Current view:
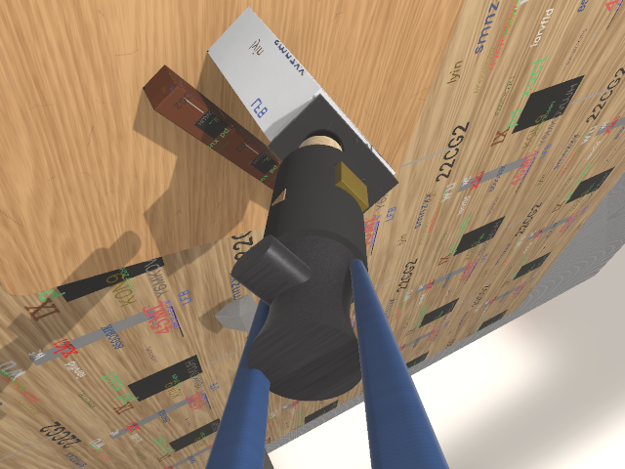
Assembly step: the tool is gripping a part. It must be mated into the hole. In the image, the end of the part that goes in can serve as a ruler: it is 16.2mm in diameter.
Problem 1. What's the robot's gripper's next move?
Tilt the part's tail end 17° toward the top of the picture, pivoting on its tip. Shift the part 0.9 mm right and 3.0 mm toward the bottom of the picture. Then push it straight in.
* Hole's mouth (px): x=321, y=151
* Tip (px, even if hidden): x=320, y=156
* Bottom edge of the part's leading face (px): x=320, y=175
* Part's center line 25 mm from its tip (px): x=317, y=192
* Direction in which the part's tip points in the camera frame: [0.04, -0.57, 0.82]
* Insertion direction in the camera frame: [0.01, -0.31, 0.95]
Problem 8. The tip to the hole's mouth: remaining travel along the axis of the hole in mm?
Unclear from nearly end-on: roughly 13 to 34 mm. A look from the side would help.
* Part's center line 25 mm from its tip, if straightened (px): x=320, y=169
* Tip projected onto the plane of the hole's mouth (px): x=319, y=144
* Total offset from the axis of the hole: 3.1 mm
